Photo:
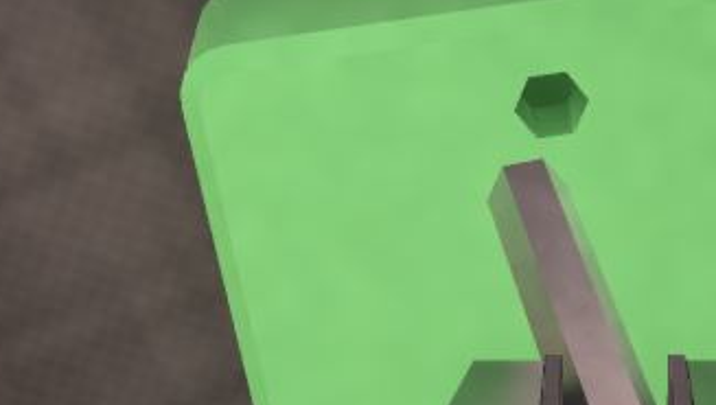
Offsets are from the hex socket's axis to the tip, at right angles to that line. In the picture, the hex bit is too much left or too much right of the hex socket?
Too much left
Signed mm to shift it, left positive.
-3 mm
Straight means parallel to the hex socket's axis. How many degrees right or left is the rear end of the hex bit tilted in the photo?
6° right.
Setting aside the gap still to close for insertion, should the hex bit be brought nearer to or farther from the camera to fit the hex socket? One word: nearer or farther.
farther
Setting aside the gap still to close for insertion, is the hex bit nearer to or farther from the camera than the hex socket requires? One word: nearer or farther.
nearer
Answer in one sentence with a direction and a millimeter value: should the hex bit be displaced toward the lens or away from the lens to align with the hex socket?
It should be displaced 2 mm away from the lens.
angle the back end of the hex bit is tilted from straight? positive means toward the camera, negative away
-10°
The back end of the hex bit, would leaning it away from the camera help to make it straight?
No
